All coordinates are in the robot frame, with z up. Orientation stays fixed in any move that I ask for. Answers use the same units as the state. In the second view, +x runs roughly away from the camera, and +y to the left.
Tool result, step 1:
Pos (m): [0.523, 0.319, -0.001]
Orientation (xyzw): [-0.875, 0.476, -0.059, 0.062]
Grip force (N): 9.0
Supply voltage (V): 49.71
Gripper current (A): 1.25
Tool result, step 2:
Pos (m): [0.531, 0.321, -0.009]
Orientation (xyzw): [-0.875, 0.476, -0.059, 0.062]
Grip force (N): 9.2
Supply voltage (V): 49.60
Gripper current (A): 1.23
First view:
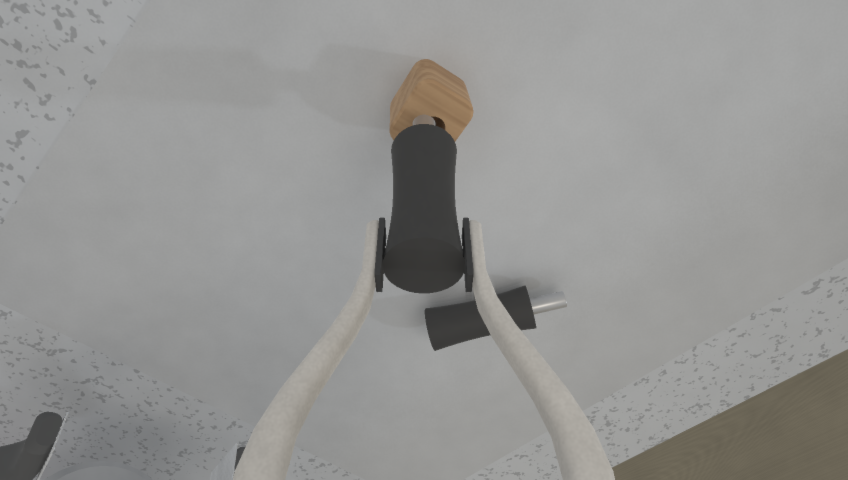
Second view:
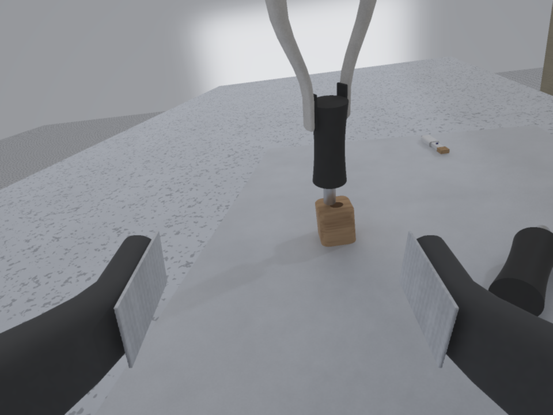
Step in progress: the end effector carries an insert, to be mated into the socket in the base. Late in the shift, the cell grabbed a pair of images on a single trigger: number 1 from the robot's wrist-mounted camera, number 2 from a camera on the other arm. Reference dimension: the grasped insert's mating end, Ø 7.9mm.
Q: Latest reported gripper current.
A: 1.23 A
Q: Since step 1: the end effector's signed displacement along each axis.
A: [0.008, 0.002, -0.008]
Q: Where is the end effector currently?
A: [0.531, 0.321, -0.009]
